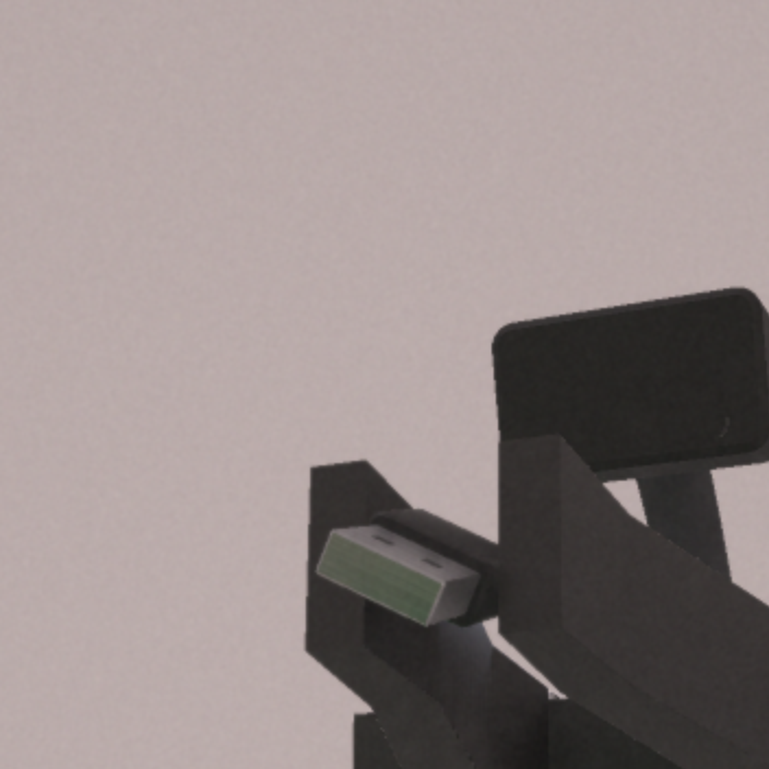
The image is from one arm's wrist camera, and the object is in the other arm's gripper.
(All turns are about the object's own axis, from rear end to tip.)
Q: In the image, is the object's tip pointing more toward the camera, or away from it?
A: toward
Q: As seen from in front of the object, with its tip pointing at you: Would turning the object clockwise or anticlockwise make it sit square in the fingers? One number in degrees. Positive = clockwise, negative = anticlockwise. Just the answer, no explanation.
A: -30
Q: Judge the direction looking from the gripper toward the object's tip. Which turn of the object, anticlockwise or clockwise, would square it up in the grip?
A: clockwise
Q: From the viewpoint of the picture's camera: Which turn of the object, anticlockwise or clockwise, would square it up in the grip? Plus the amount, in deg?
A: anticlockwise, 30°
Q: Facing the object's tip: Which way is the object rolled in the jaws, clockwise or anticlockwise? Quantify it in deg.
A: clockwise, 30°
